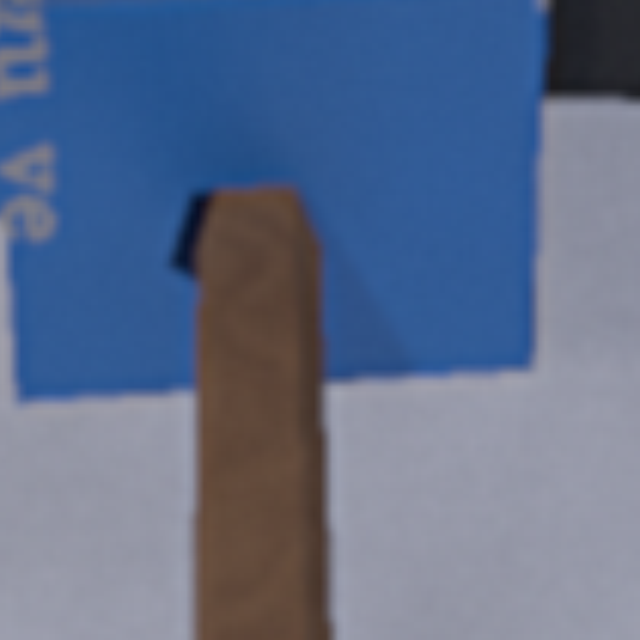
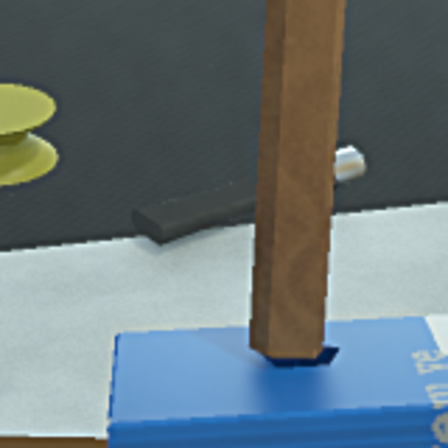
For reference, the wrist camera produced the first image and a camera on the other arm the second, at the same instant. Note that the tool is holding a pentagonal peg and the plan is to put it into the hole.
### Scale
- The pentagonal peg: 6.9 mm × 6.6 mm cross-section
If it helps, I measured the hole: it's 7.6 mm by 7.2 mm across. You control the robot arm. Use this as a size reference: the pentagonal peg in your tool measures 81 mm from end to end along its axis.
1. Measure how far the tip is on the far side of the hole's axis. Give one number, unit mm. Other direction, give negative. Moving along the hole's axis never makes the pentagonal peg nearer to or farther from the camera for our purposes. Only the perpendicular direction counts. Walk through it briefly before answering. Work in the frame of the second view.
The second view: tip at (287, 352), hole at (300, 354)
The first view: tip at (258, 230), hole at (234, 241)
Let g be the gap along the axis, d the offset away from the second view's camera, and s the offset to the right in the second view
s ≈ -1.2 mm
In the second view it looks 0.3 mm out along the axis: 0.94 g + 0.34 d = 0.3
In the first view it looks -0.3 mm out along the axis: 0.45 g + 0.87 d - 0.21 s = -0.3
Solving: g = 0.7 mm, d = -1.0 mm
Answer: -1.0
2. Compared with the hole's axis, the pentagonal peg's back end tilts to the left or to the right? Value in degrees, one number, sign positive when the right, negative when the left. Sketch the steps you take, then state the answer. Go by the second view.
Tip at (287, 352)
30 mm back along its center line: (307, 10)
If it were straight, that would be at (274, 13)
The difference has a component of 33.0 px to the right
At about 11.8 px/mm, that's 33.0 / 11.8 = 2.8 mm
Its back end leans asin(2.8 / 30) = 5° that way, so its tip points to the left
Answer: 5
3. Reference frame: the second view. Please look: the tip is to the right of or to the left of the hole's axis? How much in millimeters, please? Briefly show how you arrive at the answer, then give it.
Tip at (287, 352), hole at (300, 354)
Gap along the axis ≈ 0.7 mm
Pushed straight in, it lands at (287, 359)
Its miss has a component of 13.2 px to the left
Scale that way ≈ 11.02 px/mm
Offset = 13.2 / 11.02 = 1.2 mm
Answer: 1.2 mm left
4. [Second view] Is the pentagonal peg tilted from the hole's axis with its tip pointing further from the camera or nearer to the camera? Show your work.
If it were straight, the pentagonal peg would be seen about 70° from end-on
It's seen about 79° from end-on
Its back end leans 79 - 70 = 9° further from the camera, so its tip points nearer to the camera
Answer: Nearer
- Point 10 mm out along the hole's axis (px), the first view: (253, 324)
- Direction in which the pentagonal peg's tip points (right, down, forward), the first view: [0.00, -0.65, 0.76]
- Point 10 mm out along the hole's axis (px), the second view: (297, 248)
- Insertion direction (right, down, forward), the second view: [0.03, 0.93, 0.37]
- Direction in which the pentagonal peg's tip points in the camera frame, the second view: [-0.06, 0.97, 0.23]
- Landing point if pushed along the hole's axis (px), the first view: (257, 225)
